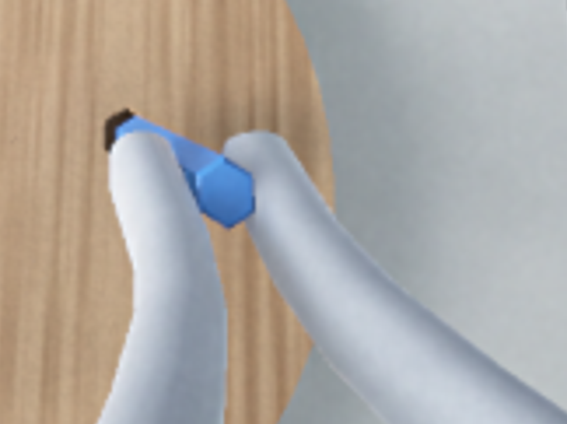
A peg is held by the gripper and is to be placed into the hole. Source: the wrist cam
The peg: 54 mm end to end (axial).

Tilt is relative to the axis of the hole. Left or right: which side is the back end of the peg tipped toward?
Left
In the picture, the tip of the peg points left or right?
right
